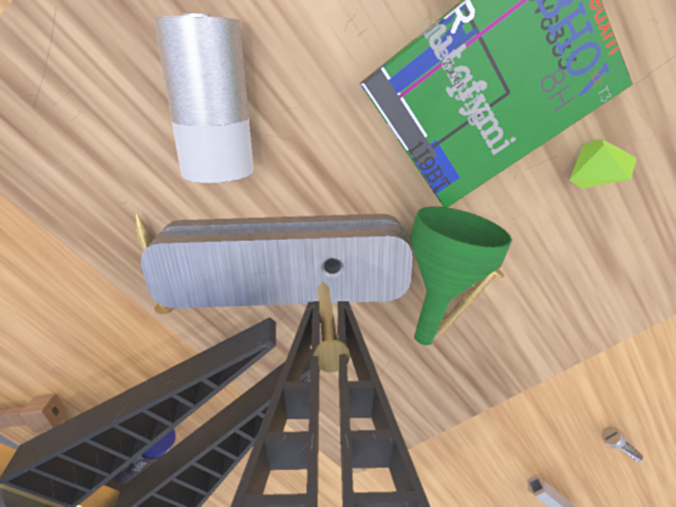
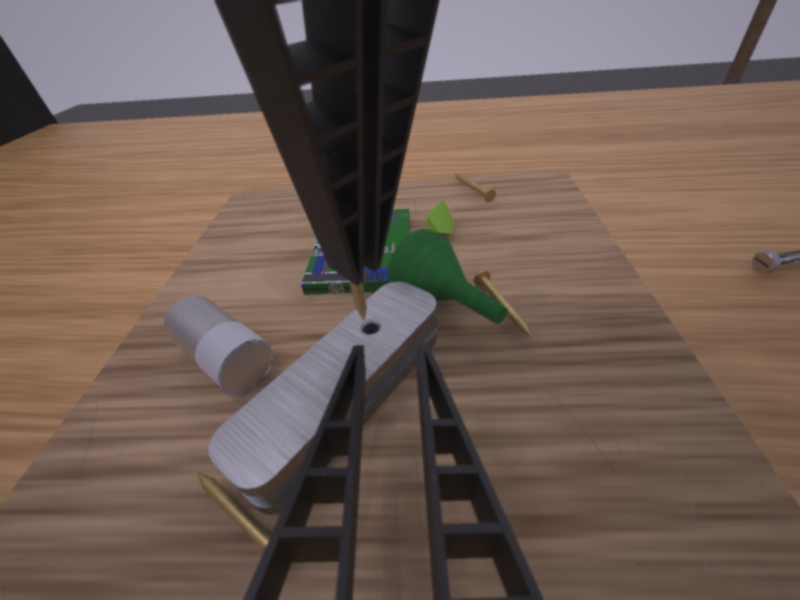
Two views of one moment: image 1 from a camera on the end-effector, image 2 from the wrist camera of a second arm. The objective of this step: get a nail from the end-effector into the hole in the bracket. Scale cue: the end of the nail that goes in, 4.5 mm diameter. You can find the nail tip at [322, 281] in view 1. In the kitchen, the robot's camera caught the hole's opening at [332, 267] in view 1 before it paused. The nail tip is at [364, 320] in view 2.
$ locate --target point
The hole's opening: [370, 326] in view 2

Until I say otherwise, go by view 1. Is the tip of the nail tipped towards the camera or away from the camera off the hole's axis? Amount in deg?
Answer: away, 6°
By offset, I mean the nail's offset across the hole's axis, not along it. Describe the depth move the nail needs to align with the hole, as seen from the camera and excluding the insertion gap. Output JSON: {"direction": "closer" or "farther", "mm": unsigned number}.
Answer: {"direction": "closer", "mm": 1.4}
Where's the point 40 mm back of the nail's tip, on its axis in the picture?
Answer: [329, 342]
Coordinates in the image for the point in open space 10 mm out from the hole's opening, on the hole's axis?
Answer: [332, 281]
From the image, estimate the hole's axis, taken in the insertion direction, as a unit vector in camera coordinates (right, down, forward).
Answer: [-0.02, -0.46, 0.89]
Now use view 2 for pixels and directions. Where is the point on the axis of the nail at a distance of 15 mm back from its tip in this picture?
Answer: [357, 290]
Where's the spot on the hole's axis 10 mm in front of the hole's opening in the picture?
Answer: [367, 310]
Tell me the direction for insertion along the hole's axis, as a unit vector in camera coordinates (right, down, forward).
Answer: [0.08, 0.74, 0.67]
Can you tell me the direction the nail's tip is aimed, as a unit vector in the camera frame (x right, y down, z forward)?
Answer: [0.12, 0.80, 0.58]
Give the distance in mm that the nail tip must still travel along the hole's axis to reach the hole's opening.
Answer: 8.0 mm
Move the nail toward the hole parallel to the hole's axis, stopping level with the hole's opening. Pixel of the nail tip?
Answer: [367, 333]
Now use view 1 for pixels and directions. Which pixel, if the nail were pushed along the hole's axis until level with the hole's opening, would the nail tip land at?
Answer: [322, 270]
